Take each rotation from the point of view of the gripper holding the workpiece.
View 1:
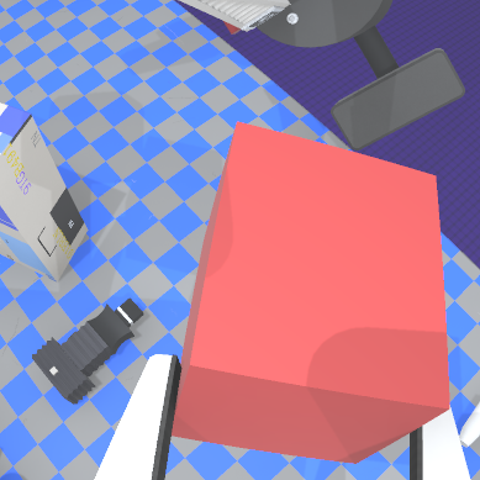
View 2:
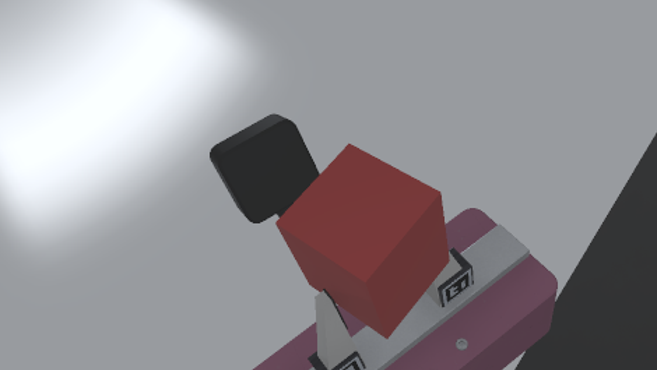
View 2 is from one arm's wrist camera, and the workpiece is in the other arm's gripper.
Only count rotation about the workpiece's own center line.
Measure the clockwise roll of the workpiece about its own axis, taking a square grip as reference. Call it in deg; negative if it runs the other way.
14

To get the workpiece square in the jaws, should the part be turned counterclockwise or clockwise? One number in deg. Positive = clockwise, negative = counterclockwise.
-14

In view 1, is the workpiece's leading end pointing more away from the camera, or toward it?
away
